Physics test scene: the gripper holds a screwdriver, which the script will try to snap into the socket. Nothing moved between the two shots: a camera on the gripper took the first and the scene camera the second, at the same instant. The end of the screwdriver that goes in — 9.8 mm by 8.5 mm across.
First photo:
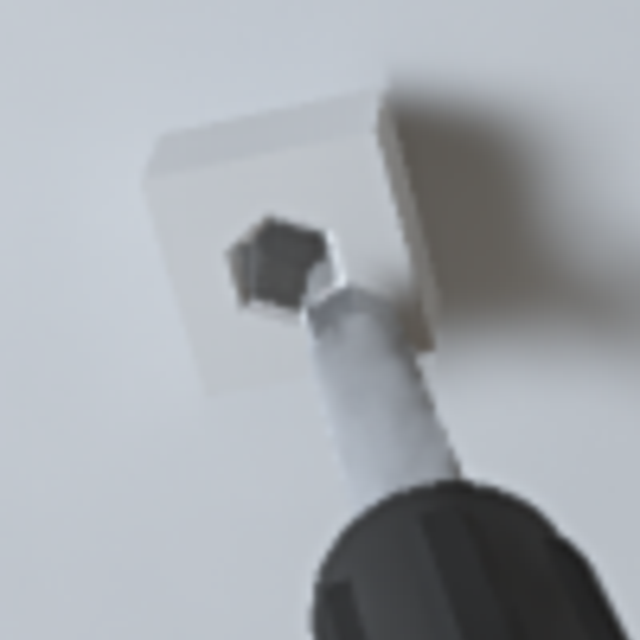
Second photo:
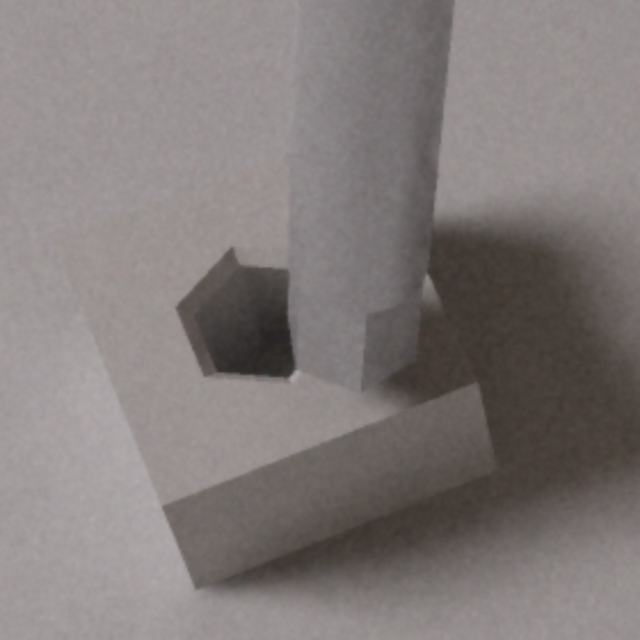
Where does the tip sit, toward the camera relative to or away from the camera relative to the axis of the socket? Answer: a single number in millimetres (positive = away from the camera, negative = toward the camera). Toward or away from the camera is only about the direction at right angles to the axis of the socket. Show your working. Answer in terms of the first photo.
The first photo: tip at [348, 327], socket at [286, 270]
The second photo: tip at [351, 341], socket at [261, 314]
Let g be the gap along the axis, d the offset away from the first photo's camera, and s the offset to the right in the first photo
s ≈ 7.2 mm
In the first photo it looks 4.0 mm out along the axis: 0.41 g + 0.91 d - 0.03 s = 4.0
In the second photo it looks -3.7 mm out along the axis: 0.53 g - 0.79 d - 0.3 s = -3.7
Solving: g = 2.4 mm, d = 3.6 mm
Answer: +3.6
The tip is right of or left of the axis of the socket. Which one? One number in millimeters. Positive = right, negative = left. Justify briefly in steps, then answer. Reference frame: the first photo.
Tip at [348, 327], socket at [286, 270]
Gap along the axis ≈ 2.3 mm
Pushed straight in, it lands at [350, 317]
Its miss has a component of 72.4 px right
Scale that way ≈ 10.13 px/mm
Offset = 72.4 / 10.13 = 7.1 mm
Answer: +7.1
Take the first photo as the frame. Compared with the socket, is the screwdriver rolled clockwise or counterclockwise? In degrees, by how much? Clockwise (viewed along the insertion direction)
13° clockwise
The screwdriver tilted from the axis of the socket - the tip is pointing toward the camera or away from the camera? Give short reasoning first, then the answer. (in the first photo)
Tip at [348, 327]
50 mm back along its center line: [424, 543]
If it were straight, that would be at [303, 589]
The difference has a component of 62.6 px toward the camera
At about 10.85 px/mm, that's 62.6 / 10.85 = 5.8 mm
Its back end leans asin(5.8 / 50) = 7° that way, so its tip points away from the camera
Answer: Away
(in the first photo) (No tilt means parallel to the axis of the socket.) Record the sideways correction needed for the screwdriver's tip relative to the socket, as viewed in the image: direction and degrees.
Right, 10°
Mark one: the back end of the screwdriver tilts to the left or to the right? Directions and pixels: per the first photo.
right
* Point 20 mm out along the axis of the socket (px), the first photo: [265, 357]
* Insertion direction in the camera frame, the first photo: [0.00, -0.32, 0.95]
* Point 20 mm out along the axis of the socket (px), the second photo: [212, 162]
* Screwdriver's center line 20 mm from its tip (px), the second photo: [364, 164]
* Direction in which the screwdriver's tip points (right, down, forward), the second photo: [-0.15, 0.56, 0.81]
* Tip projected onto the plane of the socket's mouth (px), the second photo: [355, 358]
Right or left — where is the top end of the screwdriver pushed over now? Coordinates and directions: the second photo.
It is pushed over to the right.
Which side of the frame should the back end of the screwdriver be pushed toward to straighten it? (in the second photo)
Left
